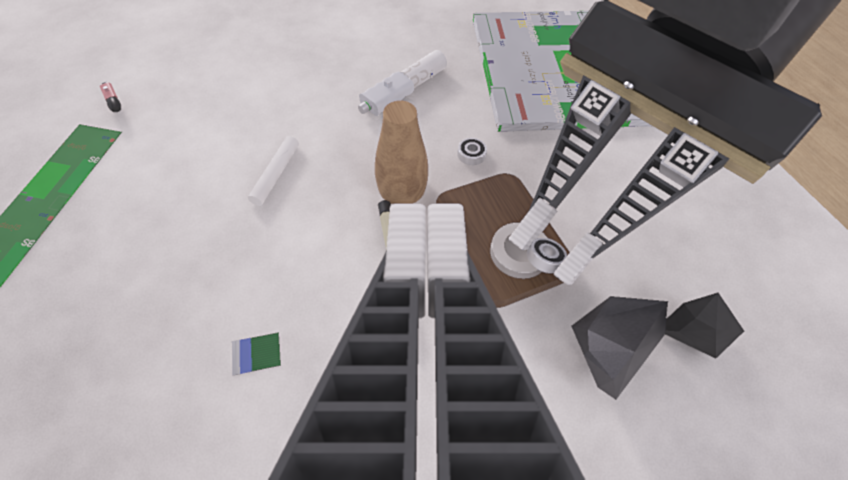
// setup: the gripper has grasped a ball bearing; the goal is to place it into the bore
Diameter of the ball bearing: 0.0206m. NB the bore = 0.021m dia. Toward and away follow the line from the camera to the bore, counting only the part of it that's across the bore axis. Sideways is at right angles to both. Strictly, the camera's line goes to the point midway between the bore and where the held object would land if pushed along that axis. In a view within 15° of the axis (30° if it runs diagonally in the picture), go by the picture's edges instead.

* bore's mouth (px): (521, 246)
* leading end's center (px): (544, 259)
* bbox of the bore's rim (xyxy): [503, 231, 539, 262]
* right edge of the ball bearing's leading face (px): (561, 267)
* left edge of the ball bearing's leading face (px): (527, 250)
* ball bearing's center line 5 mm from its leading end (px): (548, 252)
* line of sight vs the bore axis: 34.5°
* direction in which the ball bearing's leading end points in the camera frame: [-0.23, 0.71, 0.67]
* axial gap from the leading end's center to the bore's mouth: 11.9 mm
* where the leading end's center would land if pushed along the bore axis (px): (539, 269)
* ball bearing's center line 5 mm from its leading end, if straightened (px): (546, 254)
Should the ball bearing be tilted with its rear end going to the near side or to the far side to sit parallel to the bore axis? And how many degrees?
near side, 18.0°
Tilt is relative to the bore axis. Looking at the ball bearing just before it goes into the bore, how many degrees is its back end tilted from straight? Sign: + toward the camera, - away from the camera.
-18.0°
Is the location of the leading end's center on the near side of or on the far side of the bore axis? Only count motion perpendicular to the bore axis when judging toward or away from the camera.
near side
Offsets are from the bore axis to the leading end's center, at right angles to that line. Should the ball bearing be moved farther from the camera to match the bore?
Yes
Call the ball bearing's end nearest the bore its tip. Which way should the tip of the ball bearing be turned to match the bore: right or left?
Right
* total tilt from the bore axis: 18.6°
